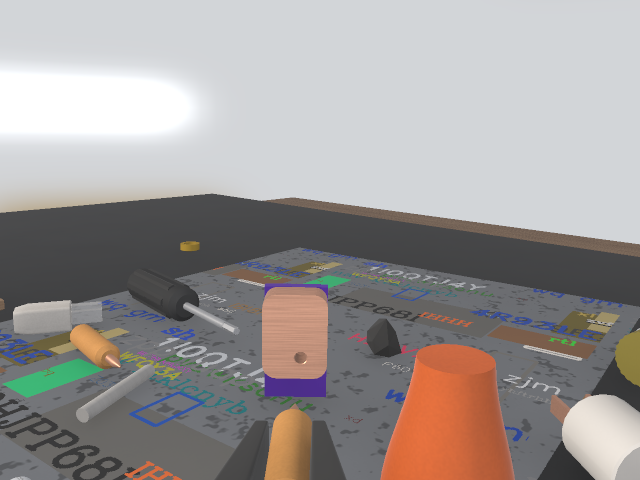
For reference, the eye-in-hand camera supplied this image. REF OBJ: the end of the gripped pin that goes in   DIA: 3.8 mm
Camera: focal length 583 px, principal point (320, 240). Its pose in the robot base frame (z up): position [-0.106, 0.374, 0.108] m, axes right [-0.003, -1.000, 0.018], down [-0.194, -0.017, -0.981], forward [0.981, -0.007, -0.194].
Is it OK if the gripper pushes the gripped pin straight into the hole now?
Not yet. Move the gripped pin 0.6 mm right and 2.4 mm away from the camera. Then push it straight in.

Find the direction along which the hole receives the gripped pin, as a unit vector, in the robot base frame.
[1.00, 0.00, 0.00]

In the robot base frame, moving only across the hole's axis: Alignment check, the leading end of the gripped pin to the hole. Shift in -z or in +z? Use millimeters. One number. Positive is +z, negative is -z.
-2.5

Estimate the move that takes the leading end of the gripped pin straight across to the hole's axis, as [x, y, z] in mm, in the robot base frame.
[0.0, -0.5, -2.5]

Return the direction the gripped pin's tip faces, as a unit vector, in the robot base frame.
[1.00, 0.00, -0.02]

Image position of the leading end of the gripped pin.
(295, 404)

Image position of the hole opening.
(300, 358)

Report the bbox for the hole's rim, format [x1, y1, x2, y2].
[294, 352, 306, 363]

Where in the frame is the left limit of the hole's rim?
(294, 357)

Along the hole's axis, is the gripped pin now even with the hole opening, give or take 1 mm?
No

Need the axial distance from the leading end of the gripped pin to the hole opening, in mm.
41.9 mm

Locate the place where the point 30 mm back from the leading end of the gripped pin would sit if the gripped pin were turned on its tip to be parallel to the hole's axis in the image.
(290, 459)

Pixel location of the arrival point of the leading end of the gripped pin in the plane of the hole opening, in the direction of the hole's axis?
(299, 352)

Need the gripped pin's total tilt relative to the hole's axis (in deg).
1 degree
